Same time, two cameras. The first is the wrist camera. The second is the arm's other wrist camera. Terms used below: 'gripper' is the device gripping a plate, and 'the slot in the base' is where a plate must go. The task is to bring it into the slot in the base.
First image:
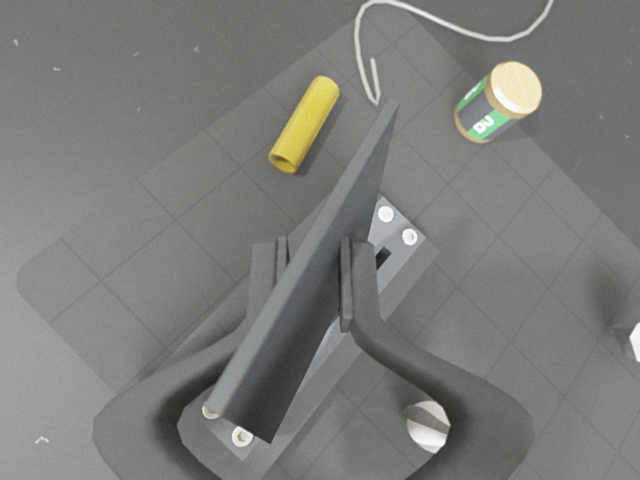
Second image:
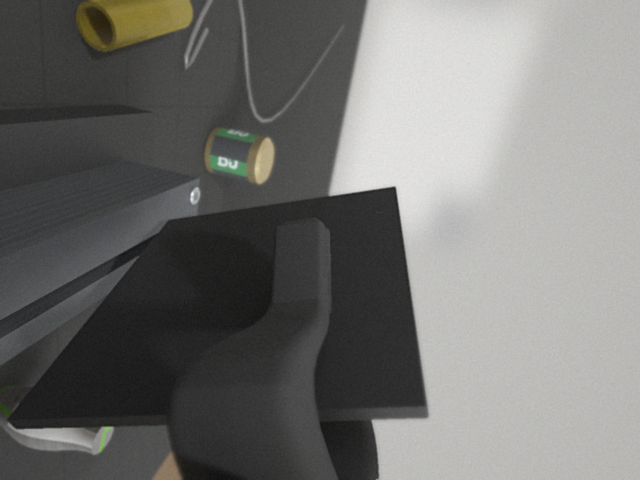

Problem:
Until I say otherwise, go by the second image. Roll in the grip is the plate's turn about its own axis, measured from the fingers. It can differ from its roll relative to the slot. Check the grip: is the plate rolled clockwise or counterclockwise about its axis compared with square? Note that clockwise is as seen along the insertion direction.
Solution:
Clockwise

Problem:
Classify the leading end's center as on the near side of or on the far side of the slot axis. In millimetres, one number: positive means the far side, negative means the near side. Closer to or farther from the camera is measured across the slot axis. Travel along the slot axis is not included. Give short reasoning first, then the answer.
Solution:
The second image: leading end at [113, 295], slot at [106, 268]
The first image: leading end at [318, 338], slot at [330, 316]
Let g be the gap along the axis, d the offset away from the second image's camera, and s the offset downward in the second image
s ≈ 6.0 mm
In the second image it looks 3.7 mm out along the axis: 0.83 g + 0.56 d - 0.02 s = 3.7
In the first image it looks -5.0 mm out along the axis: 0.27 g + 0.96 d + 0.06 s = -5.0
Solving: g = 10.3 mm, d = -8.5 mm
Final answer: -8.5

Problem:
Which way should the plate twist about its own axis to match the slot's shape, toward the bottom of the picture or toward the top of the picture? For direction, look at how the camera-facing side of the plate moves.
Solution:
Up

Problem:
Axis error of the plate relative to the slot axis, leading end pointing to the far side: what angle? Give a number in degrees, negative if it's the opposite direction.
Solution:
+10

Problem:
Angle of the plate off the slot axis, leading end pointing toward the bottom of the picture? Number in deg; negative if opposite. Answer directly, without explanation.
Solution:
+19

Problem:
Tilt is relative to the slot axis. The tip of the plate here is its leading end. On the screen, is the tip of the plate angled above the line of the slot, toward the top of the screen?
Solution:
No
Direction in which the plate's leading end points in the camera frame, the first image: [0.00, 0.50, 0.86]
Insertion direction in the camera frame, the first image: [-0.23, 0.22, 0.95]
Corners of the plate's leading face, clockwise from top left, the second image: [167, 220], [171, 227], [15, 428], [5, 419]
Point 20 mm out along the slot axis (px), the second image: [171, 287]
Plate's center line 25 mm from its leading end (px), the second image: [204, 285]
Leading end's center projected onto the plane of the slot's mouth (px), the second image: [76, 284]
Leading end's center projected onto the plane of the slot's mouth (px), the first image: [311, 337]

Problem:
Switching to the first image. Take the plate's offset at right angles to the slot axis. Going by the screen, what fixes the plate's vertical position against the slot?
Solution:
Bring it higher

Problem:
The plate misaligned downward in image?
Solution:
Yes

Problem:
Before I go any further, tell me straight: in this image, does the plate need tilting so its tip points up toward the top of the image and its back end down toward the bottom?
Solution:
Yes

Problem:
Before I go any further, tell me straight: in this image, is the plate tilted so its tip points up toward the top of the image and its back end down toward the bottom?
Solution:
No
